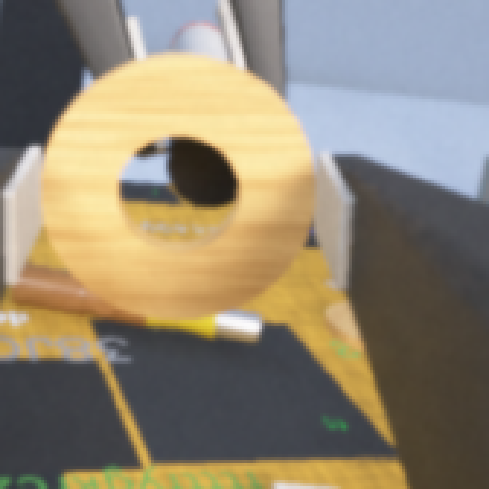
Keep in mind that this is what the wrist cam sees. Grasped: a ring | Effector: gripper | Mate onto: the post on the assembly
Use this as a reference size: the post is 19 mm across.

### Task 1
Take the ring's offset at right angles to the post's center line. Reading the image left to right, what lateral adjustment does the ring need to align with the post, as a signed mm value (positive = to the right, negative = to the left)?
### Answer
+6.8 mm
